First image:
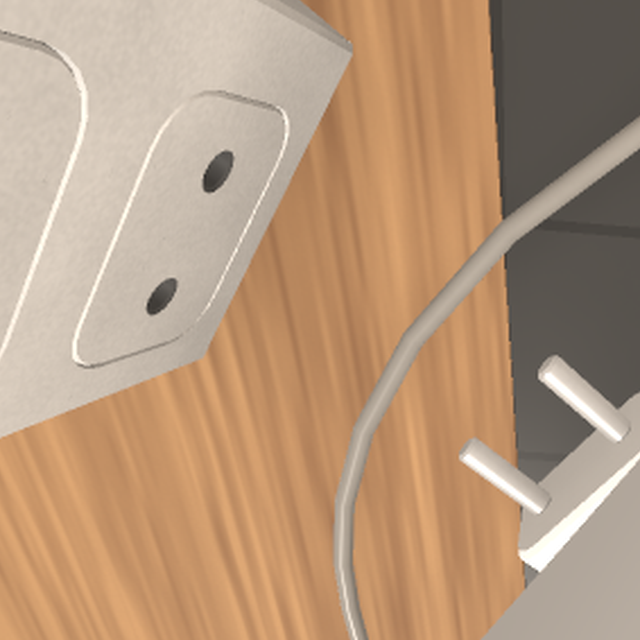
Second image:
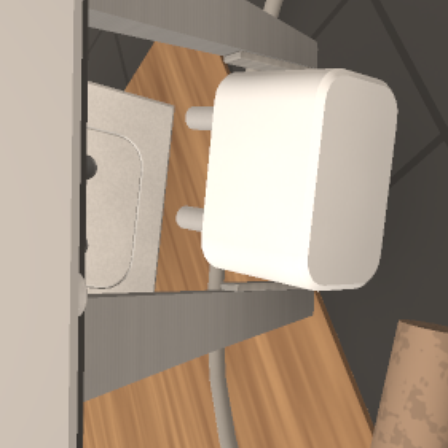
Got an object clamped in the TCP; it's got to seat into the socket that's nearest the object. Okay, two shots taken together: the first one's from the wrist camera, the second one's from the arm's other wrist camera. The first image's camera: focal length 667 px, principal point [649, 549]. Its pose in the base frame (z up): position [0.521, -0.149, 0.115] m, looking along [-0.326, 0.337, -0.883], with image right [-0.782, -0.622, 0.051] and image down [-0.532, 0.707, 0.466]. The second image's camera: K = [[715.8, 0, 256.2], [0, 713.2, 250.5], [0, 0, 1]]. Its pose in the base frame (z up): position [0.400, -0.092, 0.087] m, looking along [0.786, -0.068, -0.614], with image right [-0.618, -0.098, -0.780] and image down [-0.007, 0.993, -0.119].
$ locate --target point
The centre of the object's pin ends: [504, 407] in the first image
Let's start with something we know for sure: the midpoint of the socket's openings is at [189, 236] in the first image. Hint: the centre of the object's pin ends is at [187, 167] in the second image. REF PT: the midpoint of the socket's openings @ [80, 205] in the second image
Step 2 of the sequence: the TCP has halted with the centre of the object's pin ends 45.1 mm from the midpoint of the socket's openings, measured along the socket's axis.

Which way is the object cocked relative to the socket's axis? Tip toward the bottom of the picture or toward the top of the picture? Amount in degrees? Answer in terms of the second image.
9.1 degrees up

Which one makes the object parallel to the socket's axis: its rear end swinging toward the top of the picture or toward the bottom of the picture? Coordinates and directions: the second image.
Up

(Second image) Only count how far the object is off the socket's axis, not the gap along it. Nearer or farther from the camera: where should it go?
nearer

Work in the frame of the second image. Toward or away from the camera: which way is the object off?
Away from the camera

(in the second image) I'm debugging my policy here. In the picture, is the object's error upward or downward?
Upward

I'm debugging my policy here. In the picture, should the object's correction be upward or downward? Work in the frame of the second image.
Downward

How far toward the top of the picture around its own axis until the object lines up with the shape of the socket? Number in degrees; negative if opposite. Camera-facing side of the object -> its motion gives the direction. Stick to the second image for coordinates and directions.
6.4

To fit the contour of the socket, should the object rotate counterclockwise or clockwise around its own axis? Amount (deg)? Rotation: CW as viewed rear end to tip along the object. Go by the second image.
6.4 degrees clockwise

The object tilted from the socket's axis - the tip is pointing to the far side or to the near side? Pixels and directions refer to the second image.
Near side

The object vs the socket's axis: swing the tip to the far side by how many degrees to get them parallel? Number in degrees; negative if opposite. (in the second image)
6.5

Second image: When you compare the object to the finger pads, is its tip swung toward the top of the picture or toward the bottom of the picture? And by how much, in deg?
7.6 degrees up

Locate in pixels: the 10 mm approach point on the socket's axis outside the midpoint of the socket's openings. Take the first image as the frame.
[262, 286]

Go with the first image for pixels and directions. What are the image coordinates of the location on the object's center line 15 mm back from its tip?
[576, 466]

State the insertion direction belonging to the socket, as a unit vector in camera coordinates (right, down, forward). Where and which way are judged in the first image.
[-0.78, -0.53, -0.33]

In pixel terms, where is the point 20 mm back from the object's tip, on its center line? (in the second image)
[262, 175]

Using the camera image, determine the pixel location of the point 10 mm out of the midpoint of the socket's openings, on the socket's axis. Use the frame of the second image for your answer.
[99, 203]

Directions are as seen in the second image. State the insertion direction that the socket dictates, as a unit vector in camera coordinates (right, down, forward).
[-0.62, -0.01, 0.79]

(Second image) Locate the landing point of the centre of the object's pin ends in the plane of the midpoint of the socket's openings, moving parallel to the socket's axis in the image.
[86, 183]

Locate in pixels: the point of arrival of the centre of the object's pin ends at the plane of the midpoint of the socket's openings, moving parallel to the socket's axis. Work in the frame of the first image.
[209, 199]
